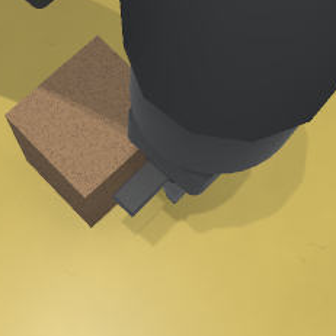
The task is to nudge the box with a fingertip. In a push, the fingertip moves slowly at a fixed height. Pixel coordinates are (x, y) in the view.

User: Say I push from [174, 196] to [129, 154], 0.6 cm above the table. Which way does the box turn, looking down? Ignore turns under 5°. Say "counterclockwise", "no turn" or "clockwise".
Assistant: counterclockwise
